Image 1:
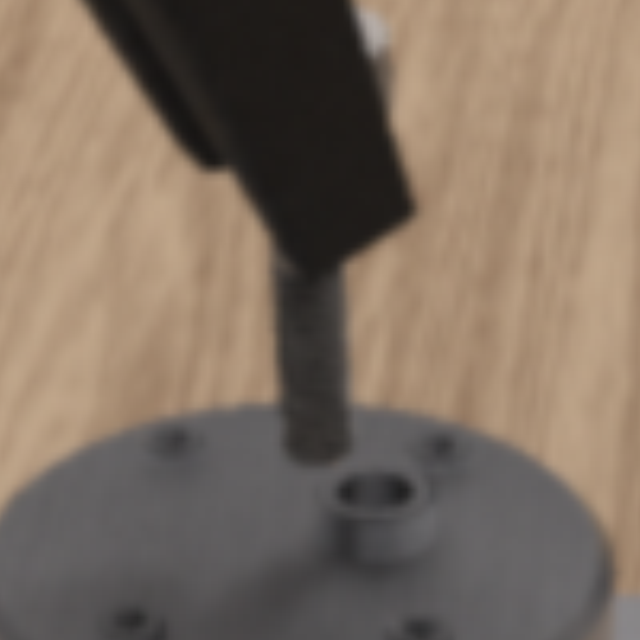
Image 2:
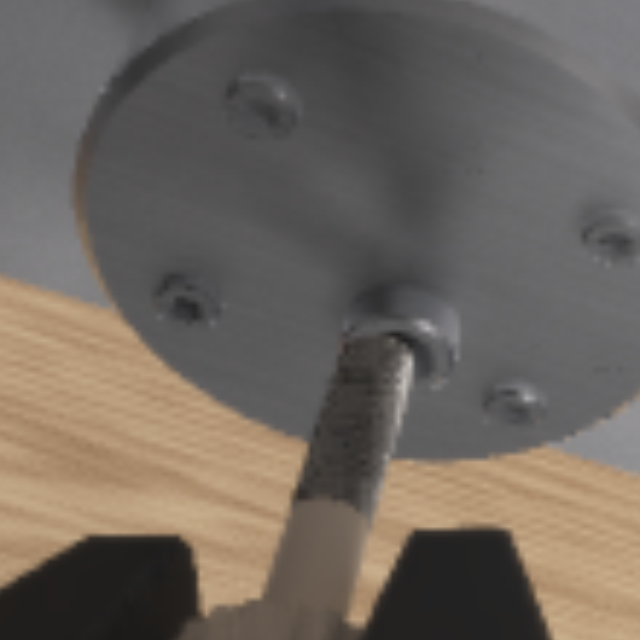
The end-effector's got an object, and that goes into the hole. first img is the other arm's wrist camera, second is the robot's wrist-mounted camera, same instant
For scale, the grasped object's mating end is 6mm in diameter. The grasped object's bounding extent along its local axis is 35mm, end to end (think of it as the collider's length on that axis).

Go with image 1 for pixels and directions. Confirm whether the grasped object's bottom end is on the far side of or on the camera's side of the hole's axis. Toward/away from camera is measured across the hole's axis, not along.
Camera's side
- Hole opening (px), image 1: x=375, y=491
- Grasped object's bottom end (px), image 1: x=319, y=449
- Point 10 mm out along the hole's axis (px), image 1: x=374, y=381
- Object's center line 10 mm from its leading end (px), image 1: x=312, y=339
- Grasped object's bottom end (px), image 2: x=377, y=359
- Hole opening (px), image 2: x=396, y=358
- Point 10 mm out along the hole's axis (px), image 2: x=374, y=448
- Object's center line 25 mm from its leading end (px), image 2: x=303, y=612
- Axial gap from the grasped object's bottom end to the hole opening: 4.9 mm
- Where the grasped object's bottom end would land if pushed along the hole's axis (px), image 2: x=387, y=317
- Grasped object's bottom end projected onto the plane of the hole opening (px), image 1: x=319, y=503
